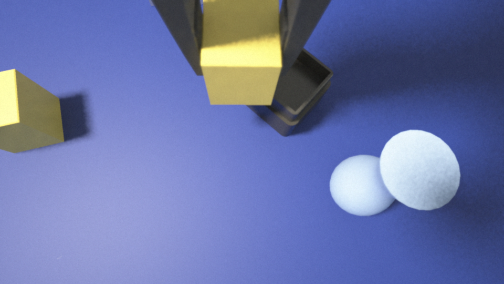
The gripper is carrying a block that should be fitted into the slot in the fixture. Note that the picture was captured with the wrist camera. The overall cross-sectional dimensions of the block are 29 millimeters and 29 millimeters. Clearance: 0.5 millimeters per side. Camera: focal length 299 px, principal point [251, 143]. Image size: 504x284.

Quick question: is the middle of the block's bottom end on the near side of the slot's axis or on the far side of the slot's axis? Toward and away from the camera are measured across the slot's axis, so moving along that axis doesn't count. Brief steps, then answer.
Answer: Bottom at [240, 77], slot at [291, 74]
Gap along the axis ≈ 8.1 mm
Pushed straight in, it lands at [240, 84]
Its miss has a component of 19.5 px to the near side
Scale that way ≈ 1.74 px/mm
Offset = 19.5 / 1.74 = 11.2 mm
Answer: near side
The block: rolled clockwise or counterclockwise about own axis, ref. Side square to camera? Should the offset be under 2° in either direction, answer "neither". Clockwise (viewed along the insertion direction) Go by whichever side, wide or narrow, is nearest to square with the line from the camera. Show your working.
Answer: Across its bottom, its midline runs from [212, 77] to [268, 77]
Square to the camera, that would run from [212, 76] to [268, 78]
So it's rolled about 1° counterclockwise
Answer: neither
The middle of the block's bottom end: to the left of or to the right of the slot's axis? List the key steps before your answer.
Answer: Bottom at [240, 77], slot at [291, 74]
Gap along the axis ≈ 8.1 mm
Pushed straight in, it lands at [240, 84]
Its miss has a component of 48.1 px left
Scale that way ≈ 1.9 px/mm
Offset = 48.1 / 1.9 = 25.3 mm
Answer: left
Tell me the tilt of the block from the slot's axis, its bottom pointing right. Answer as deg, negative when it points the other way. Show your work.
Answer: Bottom at [240, 77]
30 mm back along its center line: [241, 43]
If it were straight, that would be at [240, 43]
The difference has a component of 0.7 px right
At about 2.51 px/mm, that's 0.7 / 2.51 = 0.3 mm
Its rear end leans asin(0.3 / 30) = 1° that way, so its bottom points left
Answer: -1
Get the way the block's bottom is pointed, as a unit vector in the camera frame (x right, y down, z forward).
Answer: [-0.04, 0.24, 0.97]
